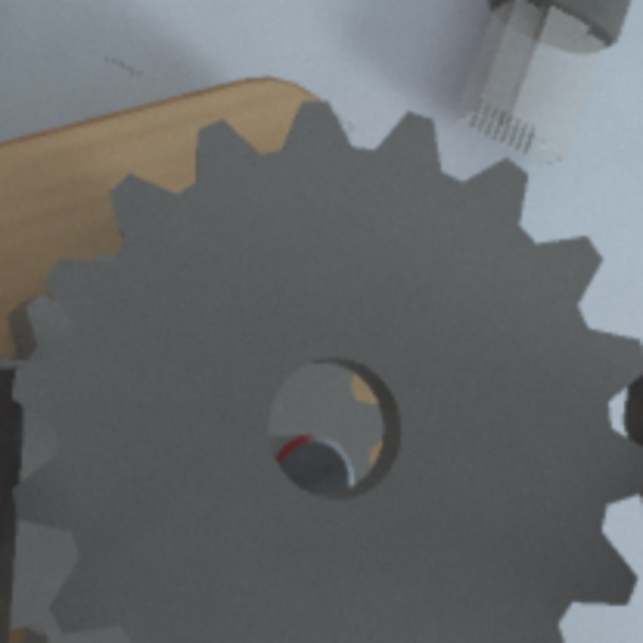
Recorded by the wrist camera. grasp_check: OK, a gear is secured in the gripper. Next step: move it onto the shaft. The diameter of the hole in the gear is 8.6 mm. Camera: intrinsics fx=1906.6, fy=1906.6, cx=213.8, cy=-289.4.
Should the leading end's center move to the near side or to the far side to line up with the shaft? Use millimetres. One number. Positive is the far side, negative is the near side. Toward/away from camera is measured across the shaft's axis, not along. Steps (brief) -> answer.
Leading end at [321, 427], shaft at [314, 481]
Gap along the axis ≈ 8.5 mm
Pushed straight on, it lands at [285, 428]
Its miss has a component of 28.5 px to the near side
Scale that way ≈ 12.88 px/mm
Offset = 28.5 / 12.88 = 2.2 mm
Answer: +2.2

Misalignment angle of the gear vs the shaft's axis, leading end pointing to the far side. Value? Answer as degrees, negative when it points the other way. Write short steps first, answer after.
If it were straight, the gear would be seen about 18° from end-on
It's seen about 4° from end-on
Its back end leans 18 - 4 = 14° to the near side, so its leading end points to the far side
Answer: +14
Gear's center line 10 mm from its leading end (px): [333, 427]
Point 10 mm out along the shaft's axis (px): [360, 483]
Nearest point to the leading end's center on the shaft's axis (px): [353, 483]
